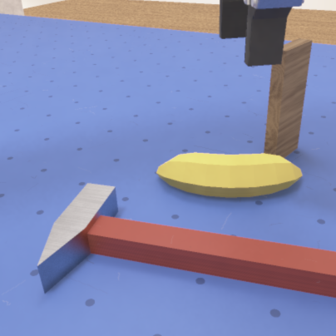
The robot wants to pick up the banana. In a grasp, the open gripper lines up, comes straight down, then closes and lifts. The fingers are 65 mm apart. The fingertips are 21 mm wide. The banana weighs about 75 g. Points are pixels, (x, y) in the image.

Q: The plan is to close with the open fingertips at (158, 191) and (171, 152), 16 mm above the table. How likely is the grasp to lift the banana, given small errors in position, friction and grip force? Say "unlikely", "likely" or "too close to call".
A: too close to call
